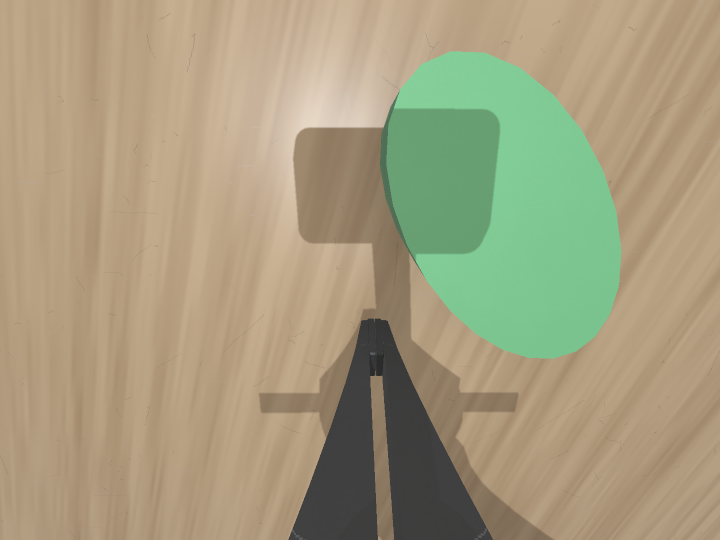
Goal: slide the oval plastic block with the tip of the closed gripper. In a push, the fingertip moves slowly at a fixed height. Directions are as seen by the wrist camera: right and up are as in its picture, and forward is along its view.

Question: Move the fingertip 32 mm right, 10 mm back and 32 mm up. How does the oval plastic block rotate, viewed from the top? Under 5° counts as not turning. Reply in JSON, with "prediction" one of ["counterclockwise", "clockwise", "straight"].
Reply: {"prediction": "straight"}

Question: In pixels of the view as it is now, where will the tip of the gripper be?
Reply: (463, 248)

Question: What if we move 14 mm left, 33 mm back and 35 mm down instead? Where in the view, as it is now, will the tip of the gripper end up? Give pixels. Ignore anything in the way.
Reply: (331, 471)

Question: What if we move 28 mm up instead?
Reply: (373, 260)

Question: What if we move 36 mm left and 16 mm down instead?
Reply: (283, 368)

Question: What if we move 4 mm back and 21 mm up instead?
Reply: (374, 276)
